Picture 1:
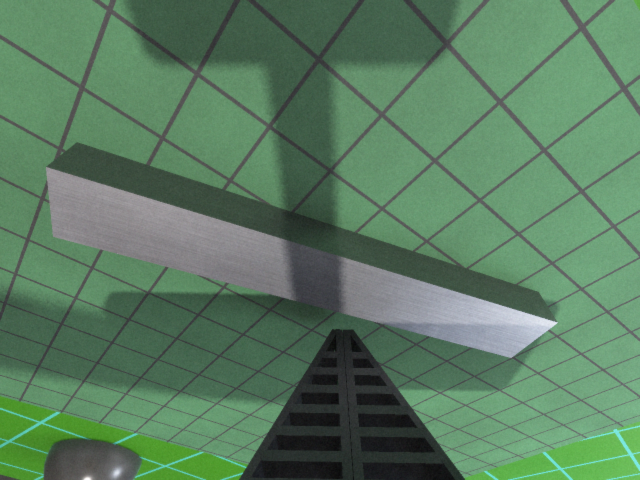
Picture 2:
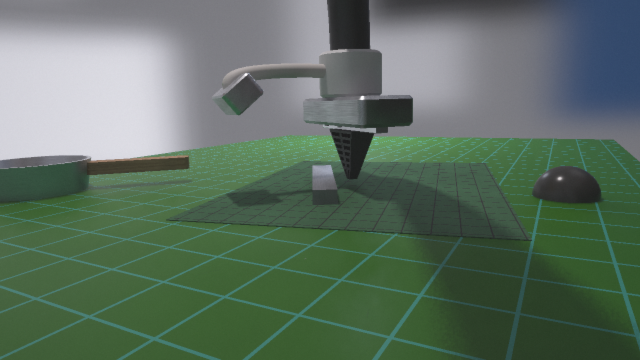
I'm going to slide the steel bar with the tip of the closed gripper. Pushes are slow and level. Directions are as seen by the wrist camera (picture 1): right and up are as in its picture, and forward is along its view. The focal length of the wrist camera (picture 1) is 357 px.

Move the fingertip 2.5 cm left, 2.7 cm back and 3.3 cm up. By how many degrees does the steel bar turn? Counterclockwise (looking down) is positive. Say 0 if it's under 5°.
-8

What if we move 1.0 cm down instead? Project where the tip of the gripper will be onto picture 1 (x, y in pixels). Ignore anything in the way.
(341, 363)

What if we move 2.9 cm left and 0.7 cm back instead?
(260, 342)

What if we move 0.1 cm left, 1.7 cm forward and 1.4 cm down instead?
(336, 358)
